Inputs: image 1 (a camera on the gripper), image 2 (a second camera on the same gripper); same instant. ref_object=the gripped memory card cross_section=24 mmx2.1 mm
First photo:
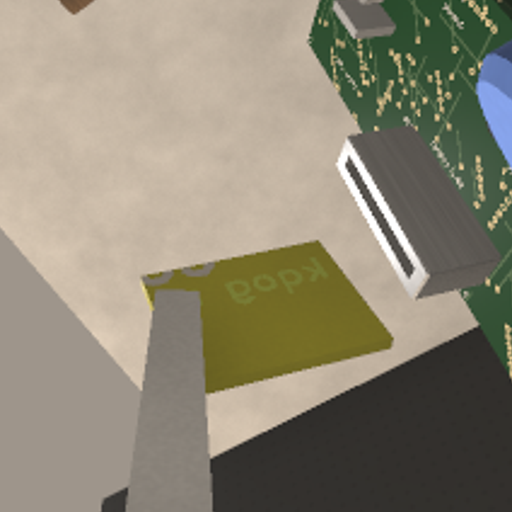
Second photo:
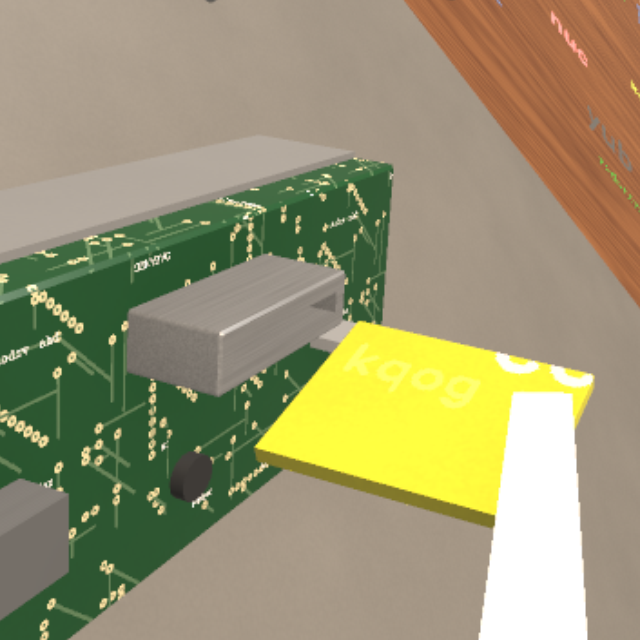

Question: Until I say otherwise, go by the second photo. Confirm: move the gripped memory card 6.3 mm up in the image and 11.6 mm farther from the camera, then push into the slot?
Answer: No. Roll the gripped memory card 18.4° clockwise, as seen from its tail end. Then make that move, and slide it straight in.
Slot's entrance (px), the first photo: [377, 214]
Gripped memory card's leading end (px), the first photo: [352, 289]
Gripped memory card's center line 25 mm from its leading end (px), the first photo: [205, 322]
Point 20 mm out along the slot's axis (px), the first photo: [272, 234]
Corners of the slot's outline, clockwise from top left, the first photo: [349, 154], [415, 269], [408, 279], [344, 166]
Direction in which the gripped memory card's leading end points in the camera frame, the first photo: [0.96, -0.15, 0.25]
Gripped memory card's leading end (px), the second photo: [310, 385]
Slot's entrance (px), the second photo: [289, 328]
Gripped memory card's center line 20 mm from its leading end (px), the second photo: [463, 424]
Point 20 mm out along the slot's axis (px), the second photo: [422, 359]
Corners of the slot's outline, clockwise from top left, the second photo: [234, 346], [336, 291], [335, 312], [233, 371]
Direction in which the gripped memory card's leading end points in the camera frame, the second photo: [-0.94, -0.17, 0.30]
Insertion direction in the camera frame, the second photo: [-0.94, -0.17, 0.30]
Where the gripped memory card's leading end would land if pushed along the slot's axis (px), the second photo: [230, 364]
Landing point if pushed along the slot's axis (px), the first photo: [414, 276]

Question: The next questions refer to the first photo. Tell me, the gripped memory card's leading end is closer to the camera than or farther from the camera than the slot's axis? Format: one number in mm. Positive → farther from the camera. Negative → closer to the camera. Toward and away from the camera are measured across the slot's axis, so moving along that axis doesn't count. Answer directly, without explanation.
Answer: -6.8

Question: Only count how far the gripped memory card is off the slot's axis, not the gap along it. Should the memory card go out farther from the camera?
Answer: Yes
